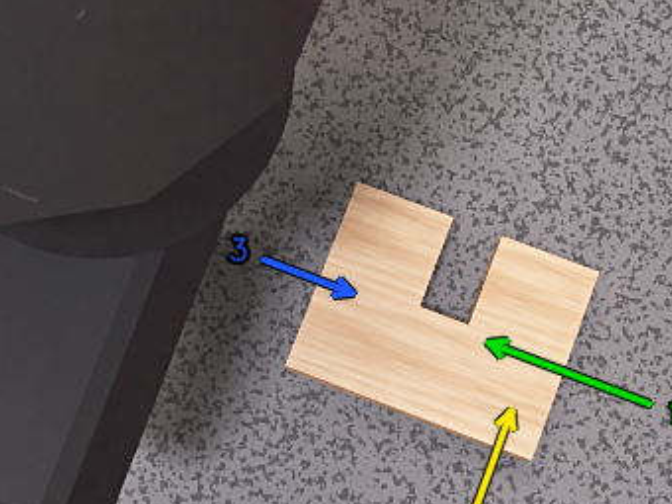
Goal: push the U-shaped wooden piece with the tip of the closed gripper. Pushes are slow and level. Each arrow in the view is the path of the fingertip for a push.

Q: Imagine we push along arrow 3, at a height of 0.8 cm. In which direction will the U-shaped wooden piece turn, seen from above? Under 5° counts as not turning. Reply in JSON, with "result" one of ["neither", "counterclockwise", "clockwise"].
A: {"result": "neither"}
